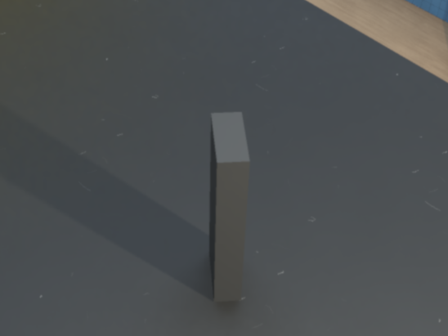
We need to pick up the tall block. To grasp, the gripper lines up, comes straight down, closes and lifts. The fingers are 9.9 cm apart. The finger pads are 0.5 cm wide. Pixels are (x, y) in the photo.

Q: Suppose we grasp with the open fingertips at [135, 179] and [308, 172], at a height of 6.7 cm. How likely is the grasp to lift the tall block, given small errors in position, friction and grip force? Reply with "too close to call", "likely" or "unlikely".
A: likely
